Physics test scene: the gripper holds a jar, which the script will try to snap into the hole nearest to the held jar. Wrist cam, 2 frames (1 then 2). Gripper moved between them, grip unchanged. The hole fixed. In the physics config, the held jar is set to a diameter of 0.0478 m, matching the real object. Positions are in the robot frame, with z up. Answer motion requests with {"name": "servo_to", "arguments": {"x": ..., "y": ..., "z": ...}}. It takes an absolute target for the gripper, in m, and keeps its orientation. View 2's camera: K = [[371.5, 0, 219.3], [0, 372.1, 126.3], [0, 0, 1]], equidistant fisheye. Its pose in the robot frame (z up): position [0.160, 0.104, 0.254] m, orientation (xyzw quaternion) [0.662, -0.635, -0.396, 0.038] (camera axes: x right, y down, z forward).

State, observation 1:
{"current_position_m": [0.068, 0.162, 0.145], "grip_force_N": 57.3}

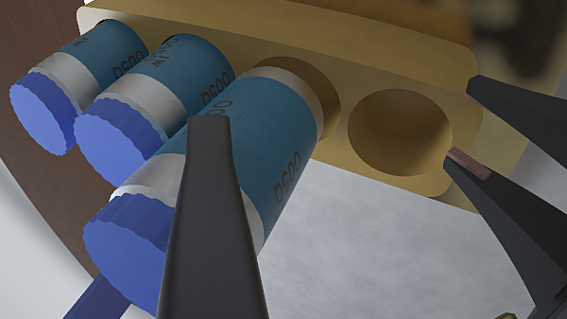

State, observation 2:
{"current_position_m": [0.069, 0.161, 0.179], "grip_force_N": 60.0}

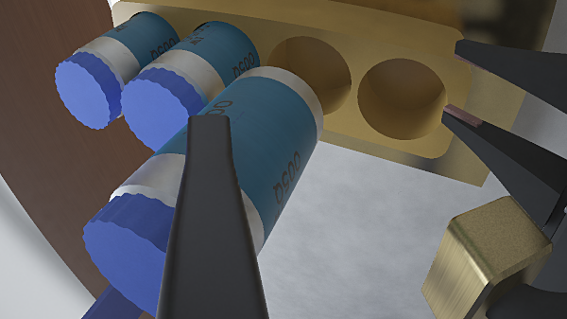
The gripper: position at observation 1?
[0.068, 0.162, 0.145]
